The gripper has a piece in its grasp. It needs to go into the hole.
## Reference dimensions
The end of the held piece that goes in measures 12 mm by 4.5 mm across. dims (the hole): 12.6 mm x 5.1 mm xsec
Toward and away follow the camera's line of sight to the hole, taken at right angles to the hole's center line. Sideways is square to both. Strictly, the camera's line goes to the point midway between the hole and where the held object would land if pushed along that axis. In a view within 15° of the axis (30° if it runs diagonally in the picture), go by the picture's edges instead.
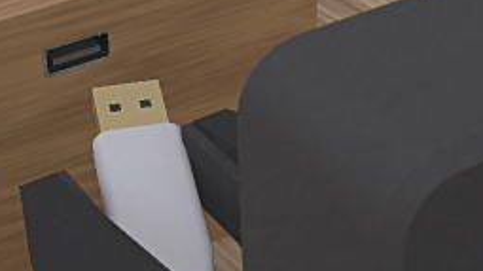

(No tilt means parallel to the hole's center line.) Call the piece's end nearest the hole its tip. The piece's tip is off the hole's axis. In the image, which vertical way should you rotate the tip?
Down
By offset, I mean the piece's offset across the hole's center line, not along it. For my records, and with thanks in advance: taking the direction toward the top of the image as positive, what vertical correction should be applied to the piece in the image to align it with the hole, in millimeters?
-0.9 mm
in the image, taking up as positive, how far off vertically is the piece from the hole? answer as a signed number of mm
+0.9 mm
